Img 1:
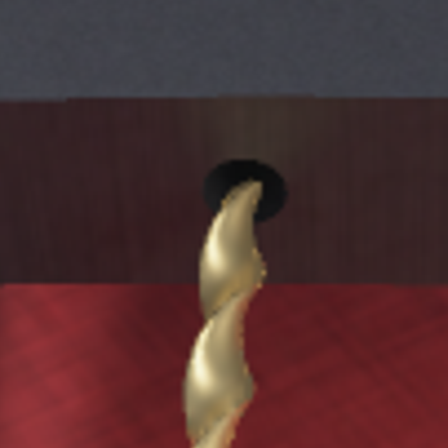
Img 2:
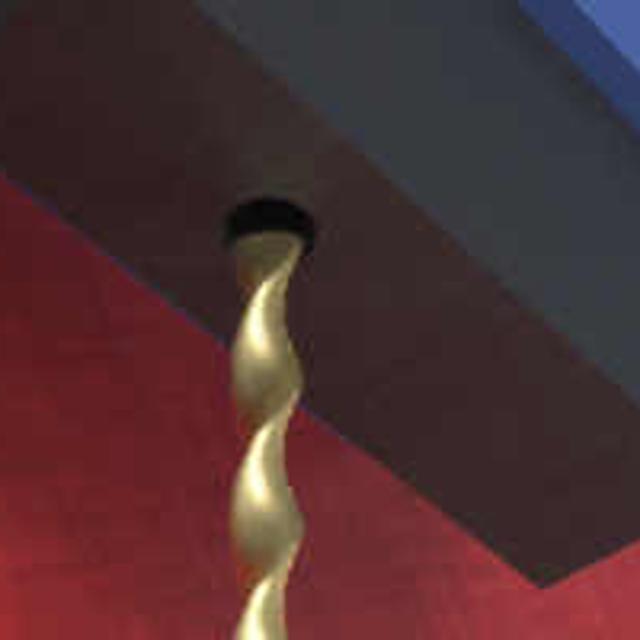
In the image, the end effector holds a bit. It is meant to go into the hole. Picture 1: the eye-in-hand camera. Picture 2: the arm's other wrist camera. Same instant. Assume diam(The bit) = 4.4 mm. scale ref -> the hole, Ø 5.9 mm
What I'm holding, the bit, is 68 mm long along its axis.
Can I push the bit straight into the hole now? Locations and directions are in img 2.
Yes. It's lined up and straight, so slide it straight in.
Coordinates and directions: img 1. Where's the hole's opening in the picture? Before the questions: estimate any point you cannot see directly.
(244, 192)
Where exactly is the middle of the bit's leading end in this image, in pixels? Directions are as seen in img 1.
(240, 201)
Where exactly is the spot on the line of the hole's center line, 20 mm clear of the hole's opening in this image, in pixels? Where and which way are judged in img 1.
(222, 395)
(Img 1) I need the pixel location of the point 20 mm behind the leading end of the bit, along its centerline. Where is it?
(217, 407)
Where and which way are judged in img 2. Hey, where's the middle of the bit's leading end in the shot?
(267, 244)
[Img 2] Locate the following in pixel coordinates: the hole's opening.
(269, 233)
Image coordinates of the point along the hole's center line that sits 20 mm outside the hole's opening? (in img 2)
(268, 492)
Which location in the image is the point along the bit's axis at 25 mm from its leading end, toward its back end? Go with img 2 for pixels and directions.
(265, 575)
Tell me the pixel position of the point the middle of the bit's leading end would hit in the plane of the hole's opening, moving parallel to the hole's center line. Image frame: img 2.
(267, 231)
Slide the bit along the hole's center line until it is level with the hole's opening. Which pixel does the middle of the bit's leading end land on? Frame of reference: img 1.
(241, 191)
